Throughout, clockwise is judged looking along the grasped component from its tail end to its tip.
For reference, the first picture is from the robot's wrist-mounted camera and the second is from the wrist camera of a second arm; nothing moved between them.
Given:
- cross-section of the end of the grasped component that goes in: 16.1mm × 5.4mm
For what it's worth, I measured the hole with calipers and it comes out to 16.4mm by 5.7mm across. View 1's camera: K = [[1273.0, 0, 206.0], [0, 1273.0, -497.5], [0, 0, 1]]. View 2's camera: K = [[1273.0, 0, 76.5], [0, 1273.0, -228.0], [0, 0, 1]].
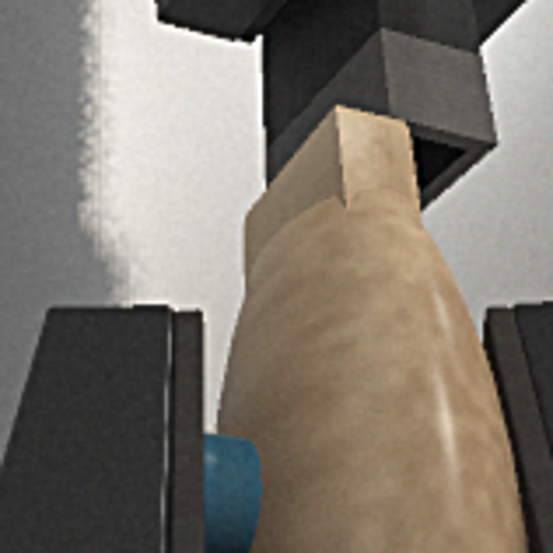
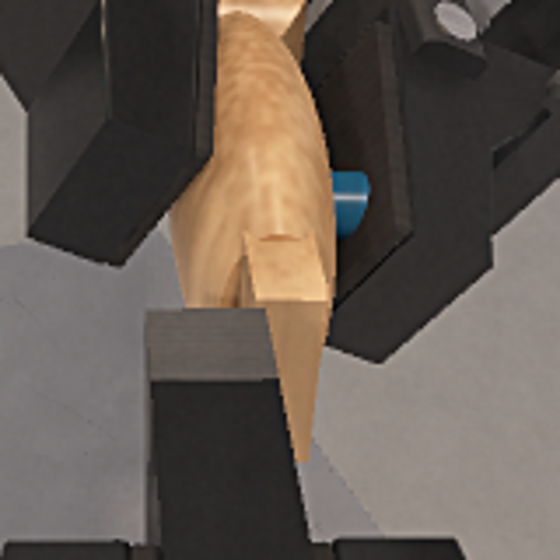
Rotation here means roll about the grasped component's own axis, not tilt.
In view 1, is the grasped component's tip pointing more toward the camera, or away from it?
Away

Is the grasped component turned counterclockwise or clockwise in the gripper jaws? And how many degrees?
Clockwise, 22 degrees

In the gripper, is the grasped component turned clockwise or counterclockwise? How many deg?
Clockwise, 22 degrees
